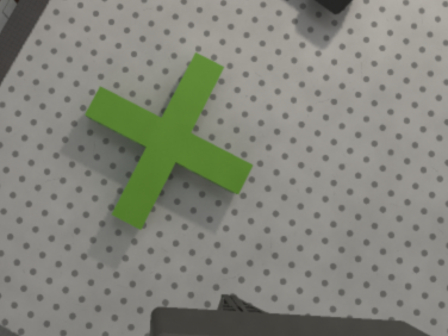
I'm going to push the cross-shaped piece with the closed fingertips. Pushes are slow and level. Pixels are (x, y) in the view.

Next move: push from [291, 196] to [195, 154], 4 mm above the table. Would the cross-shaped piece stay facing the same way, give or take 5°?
Yes.
